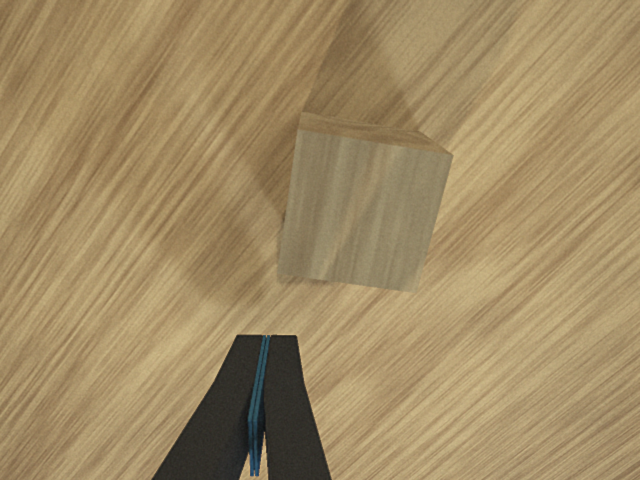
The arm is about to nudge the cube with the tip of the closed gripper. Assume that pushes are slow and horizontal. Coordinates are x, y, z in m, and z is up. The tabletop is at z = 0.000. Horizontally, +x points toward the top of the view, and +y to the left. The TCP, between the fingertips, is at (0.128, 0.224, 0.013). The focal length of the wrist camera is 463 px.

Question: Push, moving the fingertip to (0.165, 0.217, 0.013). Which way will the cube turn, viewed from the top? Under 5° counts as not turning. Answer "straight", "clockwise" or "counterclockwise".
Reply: clockwise
